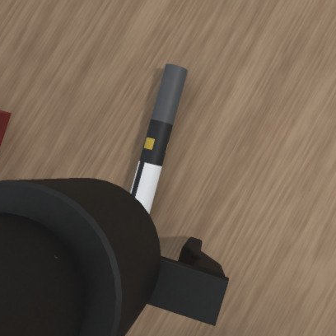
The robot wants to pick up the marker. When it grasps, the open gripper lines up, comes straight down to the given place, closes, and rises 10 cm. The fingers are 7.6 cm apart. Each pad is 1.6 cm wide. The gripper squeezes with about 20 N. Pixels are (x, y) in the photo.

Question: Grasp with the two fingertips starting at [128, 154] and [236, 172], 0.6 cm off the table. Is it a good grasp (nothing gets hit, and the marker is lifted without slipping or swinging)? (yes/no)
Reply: no
